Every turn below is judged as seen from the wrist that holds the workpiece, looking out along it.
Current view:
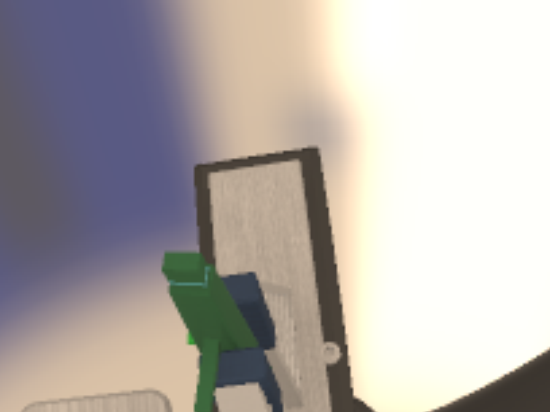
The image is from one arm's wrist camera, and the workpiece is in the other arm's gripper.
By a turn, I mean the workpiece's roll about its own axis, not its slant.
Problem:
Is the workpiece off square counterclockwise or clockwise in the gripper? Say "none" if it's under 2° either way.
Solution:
counterclockwise
